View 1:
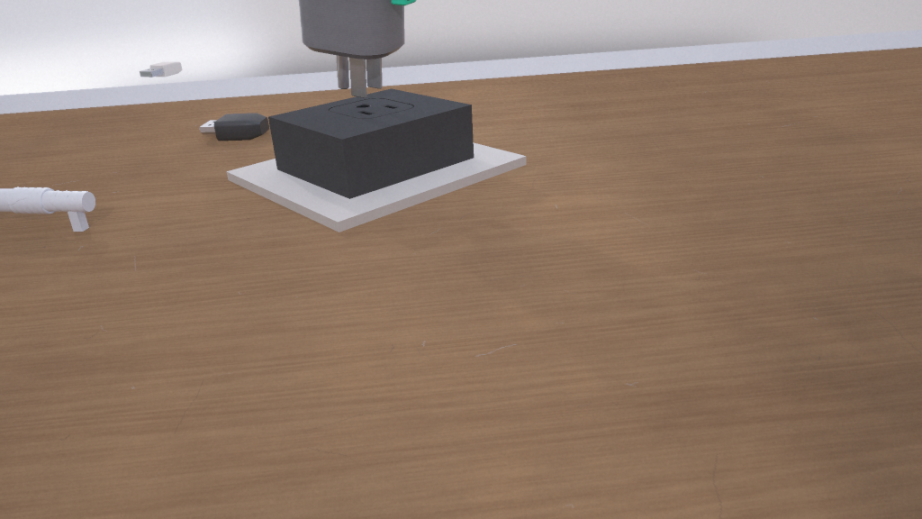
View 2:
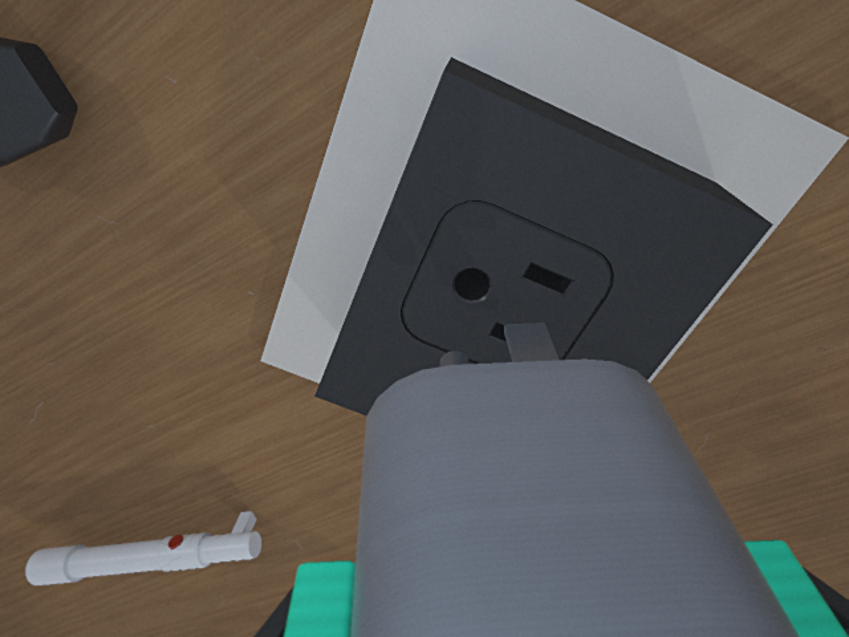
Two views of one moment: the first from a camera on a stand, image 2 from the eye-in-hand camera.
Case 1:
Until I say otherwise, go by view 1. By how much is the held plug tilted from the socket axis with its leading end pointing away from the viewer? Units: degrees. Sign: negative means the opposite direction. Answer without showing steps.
7
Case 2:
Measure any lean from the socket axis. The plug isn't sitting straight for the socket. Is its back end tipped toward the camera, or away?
Toward
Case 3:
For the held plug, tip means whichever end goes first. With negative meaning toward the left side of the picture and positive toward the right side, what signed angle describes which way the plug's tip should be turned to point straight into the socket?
+4°
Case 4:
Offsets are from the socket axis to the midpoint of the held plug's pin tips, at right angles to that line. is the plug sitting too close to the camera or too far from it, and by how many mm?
too close to the camera, 4.4 mm
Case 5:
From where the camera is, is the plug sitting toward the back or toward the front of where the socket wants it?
front
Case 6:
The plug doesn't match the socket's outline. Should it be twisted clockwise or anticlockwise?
clockwise
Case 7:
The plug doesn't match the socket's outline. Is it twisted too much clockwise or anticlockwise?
anticlockwise
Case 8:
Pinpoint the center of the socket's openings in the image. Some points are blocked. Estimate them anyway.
[371, 107]
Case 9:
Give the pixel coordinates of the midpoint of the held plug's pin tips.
[356, 90]
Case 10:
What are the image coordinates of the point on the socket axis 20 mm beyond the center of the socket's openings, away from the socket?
[365, 59]
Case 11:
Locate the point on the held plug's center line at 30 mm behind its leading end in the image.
[352, 14]
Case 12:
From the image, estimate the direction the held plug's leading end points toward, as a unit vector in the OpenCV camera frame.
[-0.03, 0.84, 0.54]
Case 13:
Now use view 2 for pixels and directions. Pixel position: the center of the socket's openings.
[503, 298]
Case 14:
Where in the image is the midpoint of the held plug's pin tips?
[489, 358]
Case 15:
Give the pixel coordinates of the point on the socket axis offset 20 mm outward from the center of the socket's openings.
[508, 365]
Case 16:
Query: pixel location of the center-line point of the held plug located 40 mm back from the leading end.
[543, 600]
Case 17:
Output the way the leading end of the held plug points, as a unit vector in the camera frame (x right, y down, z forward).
[-0.04, -0.56, 0.83]
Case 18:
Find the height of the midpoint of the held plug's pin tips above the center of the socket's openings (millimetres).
8.8 mm
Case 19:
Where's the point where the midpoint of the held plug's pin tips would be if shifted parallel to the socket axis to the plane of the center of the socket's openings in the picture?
[488, 331]
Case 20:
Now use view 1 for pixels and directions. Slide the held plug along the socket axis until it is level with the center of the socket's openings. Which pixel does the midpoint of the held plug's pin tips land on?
[358, 111]
